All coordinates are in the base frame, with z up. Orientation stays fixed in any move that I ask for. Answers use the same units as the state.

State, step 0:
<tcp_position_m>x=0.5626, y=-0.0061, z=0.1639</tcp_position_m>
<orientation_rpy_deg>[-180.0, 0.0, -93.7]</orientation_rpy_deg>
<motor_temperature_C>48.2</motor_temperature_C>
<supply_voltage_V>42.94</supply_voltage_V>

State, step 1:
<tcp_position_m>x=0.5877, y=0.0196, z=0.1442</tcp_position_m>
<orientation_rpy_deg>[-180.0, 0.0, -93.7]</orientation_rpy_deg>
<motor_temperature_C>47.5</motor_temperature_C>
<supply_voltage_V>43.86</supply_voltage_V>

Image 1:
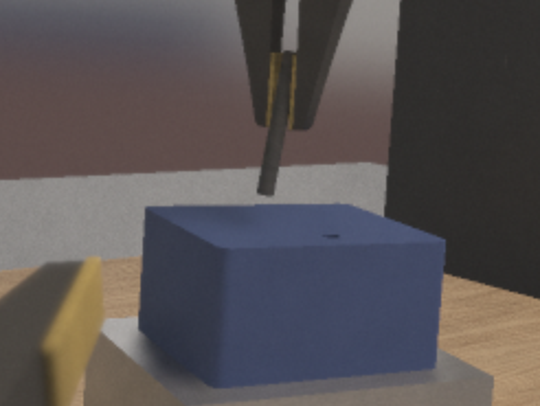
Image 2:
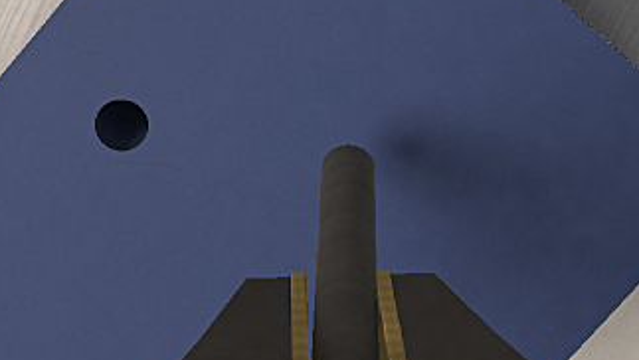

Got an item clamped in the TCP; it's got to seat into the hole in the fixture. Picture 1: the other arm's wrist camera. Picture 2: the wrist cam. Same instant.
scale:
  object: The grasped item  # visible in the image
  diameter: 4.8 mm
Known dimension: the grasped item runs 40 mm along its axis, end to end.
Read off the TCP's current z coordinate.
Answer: 0.1442

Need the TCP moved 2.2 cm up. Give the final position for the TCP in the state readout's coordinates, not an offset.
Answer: x=0.5877, y=0.0196, z=0.1662

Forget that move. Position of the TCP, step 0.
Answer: x=0.5626, y=-0.0061, z=0.1639
